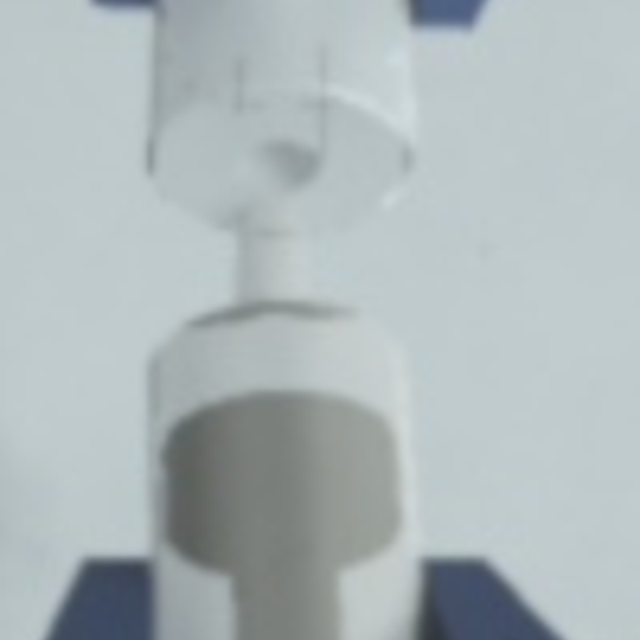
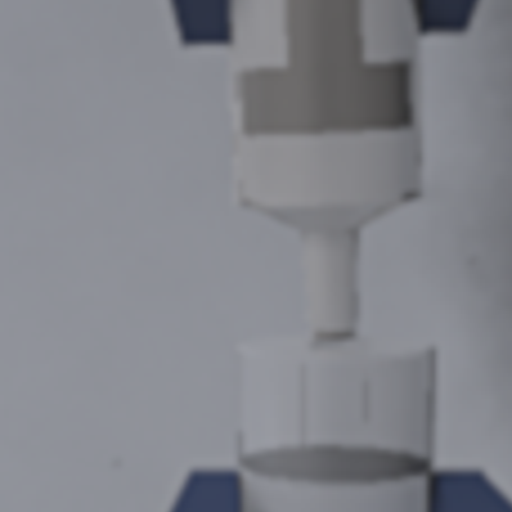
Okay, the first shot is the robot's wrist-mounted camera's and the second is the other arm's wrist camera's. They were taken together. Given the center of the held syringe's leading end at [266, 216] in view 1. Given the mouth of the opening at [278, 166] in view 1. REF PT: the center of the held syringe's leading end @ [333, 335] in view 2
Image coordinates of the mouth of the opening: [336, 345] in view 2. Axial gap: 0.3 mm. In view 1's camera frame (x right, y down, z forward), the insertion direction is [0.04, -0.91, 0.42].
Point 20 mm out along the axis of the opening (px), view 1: [275, 418]
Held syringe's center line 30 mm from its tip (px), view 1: [285, 587]
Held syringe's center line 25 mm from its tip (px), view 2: [325, 72]
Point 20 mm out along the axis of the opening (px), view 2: [339, 127]
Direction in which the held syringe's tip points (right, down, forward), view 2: [0.05, 0.97, 0.22]
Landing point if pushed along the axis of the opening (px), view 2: [333, 338]
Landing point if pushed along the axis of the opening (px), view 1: [266, 213]
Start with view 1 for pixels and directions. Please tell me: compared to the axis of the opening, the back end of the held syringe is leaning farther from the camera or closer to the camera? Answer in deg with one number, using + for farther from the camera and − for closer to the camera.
-3
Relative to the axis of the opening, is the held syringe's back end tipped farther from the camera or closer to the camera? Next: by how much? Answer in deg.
Closer, 3 degrees
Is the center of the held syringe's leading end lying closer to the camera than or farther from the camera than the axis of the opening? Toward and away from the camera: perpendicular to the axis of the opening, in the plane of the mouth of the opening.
Farther
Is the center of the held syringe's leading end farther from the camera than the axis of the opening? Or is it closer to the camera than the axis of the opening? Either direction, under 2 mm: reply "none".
Farther
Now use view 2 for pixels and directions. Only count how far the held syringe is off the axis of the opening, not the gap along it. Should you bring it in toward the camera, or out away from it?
In toward the camera
